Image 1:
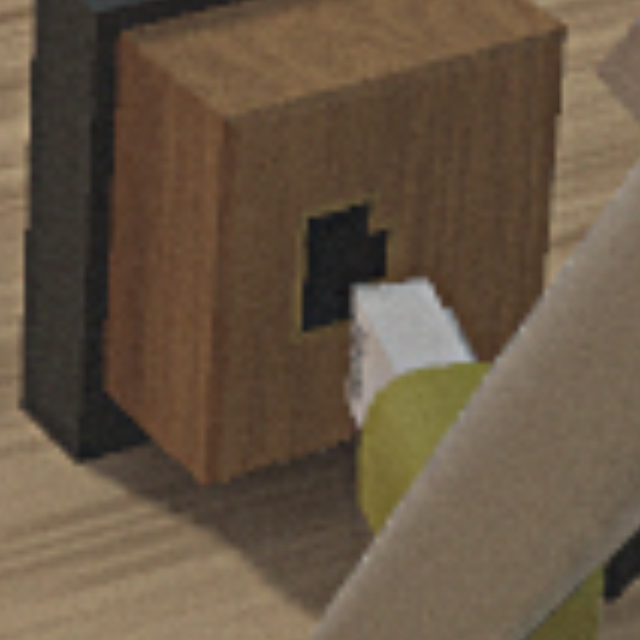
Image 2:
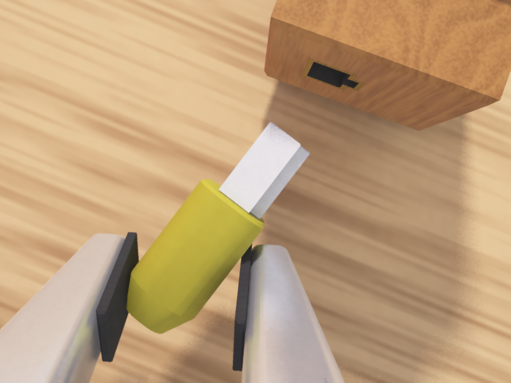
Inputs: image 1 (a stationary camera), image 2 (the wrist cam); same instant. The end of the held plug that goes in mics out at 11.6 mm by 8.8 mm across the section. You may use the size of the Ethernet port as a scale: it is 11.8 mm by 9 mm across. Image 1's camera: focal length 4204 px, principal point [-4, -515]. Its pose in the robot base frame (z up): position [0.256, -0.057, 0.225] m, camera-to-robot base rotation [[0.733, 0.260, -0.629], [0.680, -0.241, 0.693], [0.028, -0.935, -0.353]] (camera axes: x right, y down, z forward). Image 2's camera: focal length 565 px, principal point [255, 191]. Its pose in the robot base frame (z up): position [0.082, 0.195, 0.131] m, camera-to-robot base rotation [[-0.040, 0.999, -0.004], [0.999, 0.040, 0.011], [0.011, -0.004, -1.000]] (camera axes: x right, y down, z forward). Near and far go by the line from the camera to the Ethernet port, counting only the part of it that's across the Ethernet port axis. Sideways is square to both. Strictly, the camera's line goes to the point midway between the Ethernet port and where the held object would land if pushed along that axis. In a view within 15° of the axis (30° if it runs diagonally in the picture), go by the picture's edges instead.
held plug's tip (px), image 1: [386, 338]
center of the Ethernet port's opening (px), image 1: [335, 267]
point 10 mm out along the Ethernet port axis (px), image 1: [398, 321]
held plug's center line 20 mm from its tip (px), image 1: [456, 480]
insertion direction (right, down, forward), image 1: [-0.49, -0.32, 0.81]
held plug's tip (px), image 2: [285, 135]
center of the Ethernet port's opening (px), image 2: [327, 75]
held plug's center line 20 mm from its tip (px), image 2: [218, 222]
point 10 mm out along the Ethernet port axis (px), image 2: [309, 126]
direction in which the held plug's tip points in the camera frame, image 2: [0.61, -0.79, -0.05]
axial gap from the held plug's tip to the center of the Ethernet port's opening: 13.1 mm
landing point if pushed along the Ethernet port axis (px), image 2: [310, 67]
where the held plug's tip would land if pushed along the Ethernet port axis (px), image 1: [302, 267]
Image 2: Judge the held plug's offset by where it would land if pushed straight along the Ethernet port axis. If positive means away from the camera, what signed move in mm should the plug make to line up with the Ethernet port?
+1.2 mm
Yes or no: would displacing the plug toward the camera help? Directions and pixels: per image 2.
No
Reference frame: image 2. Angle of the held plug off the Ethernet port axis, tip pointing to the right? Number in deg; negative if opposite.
18
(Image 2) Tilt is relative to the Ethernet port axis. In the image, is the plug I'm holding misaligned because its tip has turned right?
Yes
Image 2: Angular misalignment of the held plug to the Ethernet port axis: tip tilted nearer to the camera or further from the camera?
nearer
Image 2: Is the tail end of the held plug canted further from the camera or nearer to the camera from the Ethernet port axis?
further
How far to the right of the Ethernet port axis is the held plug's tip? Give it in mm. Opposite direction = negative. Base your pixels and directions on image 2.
-3.5
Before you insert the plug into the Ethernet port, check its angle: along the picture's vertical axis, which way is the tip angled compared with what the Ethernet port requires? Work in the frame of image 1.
Up
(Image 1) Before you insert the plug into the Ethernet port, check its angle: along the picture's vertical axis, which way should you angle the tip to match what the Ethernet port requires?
Down
